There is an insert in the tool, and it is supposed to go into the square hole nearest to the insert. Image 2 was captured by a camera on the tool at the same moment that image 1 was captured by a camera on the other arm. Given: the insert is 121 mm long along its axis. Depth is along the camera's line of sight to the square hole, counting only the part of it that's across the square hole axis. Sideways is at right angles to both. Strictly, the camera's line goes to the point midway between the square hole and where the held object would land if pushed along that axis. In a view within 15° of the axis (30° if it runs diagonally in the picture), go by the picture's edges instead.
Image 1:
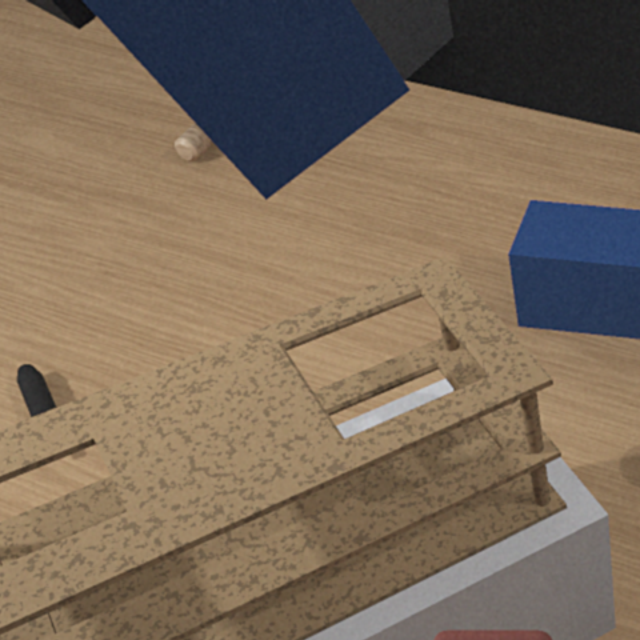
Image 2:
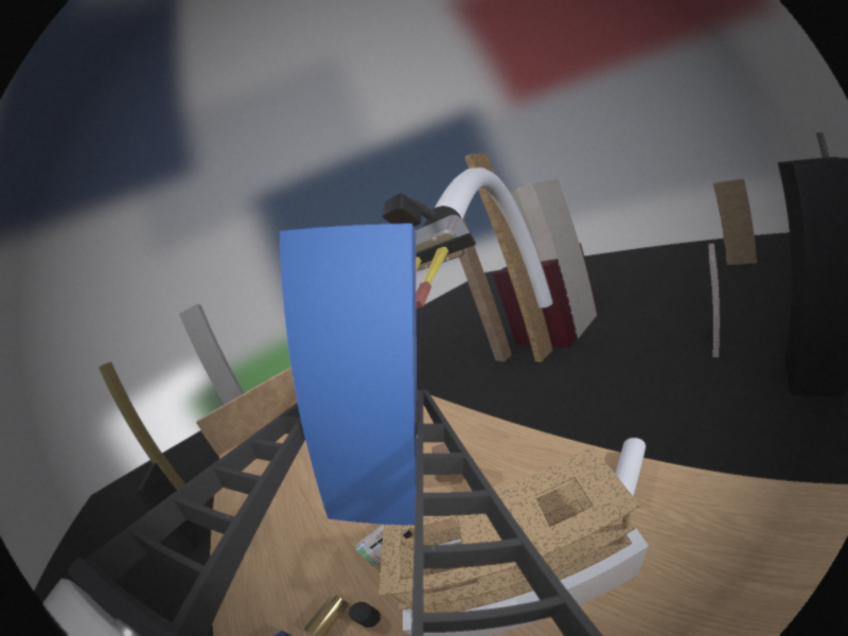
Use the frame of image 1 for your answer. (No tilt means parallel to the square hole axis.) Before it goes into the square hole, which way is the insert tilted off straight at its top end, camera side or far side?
Camera side
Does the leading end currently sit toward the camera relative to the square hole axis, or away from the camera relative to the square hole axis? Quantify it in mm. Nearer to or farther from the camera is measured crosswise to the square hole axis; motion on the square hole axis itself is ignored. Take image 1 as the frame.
Away, 9 mm
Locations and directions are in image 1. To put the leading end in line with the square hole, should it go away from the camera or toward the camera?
Toward
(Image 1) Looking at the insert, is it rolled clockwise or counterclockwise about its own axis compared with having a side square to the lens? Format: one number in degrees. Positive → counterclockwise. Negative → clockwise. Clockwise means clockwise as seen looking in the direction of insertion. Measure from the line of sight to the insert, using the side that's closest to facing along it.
0
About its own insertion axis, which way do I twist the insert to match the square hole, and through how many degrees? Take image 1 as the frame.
Counterclockwise, through 2 degrees.
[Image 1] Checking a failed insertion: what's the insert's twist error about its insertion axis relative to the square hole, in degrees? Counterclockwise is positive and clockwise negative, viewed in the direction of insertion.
-2°
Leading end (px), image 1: (306, 103)
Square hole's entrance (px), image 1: (385, 359)
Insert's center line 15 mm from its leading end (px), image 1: (266, 52)
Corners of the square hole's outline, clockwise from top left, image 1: (283, 345), (421, 291), (489, 373), (344, 436)
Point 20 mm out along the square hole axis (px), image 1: (369, 302)
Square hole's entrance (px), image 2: (429, 547)
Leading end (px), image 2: (376, 492)
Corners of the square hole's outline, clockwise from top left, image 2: (399, 529), (456, 515), (464, 565), (398, 579)
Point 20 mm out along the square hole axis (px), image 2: (417, 532)
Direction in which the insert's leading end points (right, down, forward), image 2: [0.00, 0.97, 0.24]
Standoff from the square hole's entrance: 72 mm
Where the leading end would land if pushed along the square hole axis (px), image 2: (429, 558)
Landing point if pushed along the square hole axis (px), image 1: (372, 340)
